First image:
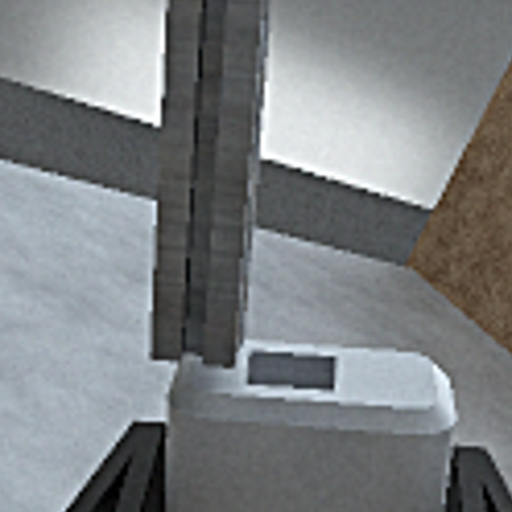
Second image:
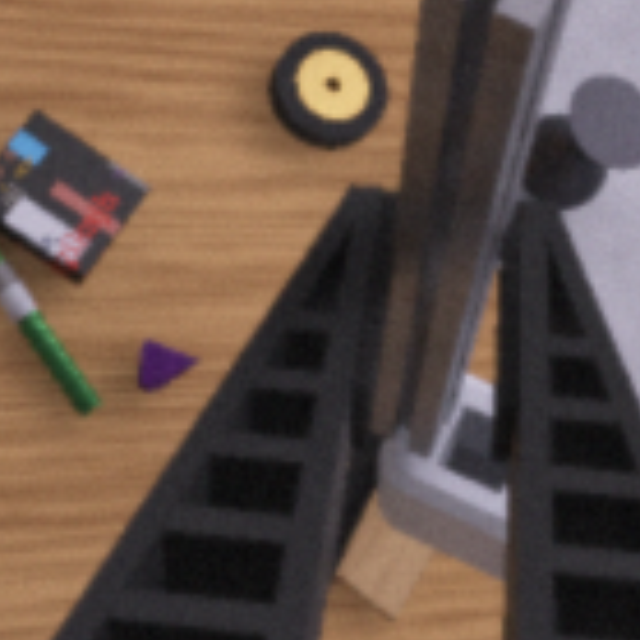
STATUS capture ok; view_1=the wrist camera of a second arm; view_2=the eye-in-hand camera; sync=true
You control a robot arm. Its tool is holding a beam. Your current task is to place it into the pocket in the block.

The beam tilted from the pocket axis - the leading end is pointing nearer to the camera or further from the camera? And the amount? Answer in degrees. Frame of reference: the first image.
0°
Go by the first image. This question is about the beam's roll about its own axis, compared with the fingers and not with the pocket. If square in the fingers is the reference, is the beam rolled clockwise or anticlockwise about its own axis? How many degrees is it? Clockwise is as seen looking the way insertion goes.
Clockwise, 22°
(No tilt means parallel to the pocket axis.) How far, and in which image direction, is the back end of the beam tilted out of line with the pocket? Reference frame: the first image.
2° to the right
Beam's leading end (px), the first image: [198, 348]
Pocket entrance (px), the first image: [291, 370]
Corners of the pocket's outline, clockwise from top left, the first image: [250, 350], [336, 356], [335, 391], [243, 384]
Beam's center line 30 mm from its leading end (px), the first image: [214, 100]
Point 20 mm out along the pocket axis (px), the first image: [302, 211]
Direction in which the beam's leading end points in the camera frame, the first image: [-0.08, 0.91, 0.41]
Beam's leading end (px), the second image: [414, 417]
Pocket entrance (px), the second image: [482, 448]
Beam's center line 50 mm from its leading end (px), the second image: [439, 293]
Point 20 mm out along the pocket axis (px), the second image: [493, 406]
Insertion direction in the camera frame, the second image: [-0.02, 0.49, 0.87]
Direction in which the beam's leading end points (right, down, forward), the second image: [-0.04, 0.48, 0.87]
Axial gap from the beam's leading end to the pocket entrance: 2.3 mm
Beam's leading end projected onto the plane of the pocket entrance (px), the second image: [413, 422]
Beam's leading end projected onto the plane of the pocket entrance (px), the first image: [197, 365]
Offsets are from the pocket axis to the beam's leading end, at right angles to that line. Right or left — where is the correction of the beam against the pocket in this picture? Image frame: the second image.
Right
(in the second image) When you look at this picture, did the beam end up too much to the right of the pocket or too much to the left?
left
